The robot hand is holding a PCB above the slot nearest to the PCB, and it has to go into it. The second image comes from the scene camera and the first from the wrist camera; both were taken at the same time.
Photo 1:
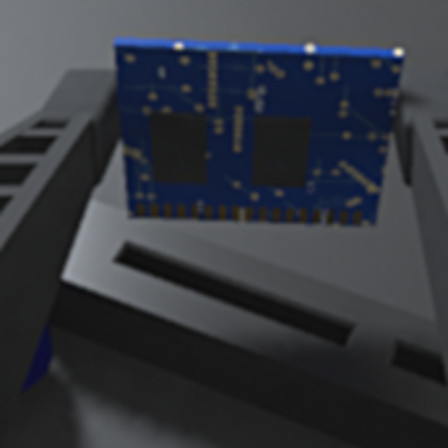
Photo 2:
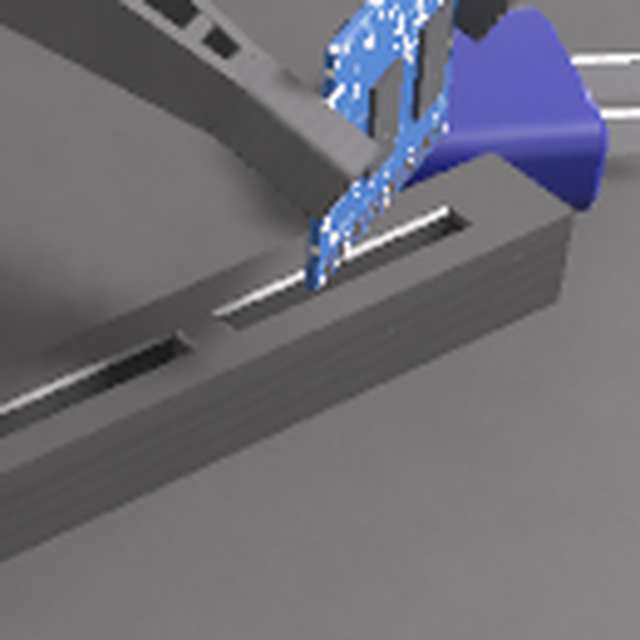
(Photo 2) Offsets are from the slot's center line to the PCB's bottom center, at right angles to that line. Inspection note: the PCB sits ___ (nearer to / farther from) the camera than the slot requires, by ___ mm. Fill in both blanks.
Nearer to, 4.3 mm
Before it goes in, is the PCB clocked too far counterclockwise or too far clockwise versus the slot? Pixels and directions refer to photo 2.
counterclockwise
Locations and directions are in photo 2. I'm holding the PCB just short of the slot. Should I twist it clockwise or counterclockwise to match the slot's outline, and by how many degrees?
Clockwise, 23 degrees.
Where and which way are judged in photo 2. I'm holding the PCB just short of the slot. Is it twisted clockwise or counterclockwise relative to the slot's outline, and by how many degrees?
Counterclockwise, 23 degrees.
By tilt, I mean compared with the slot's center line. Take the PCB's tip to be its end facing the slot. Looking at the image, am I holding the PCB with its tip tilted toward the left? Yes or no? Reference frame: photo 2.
No
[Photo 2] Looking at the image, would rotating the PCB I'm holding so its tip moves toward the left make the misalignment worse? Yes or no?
No
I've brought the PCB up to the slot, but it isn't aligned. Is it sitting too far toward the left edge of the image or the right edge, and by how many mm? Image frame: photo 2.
The right edge, 2.7 mm
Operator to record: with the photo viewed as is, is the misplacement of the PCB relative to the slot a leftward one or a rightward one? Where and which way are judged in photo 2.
Rightward
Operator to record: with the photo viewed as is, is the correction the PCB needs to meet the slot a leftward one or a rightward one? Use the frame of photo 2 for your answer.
Leftward
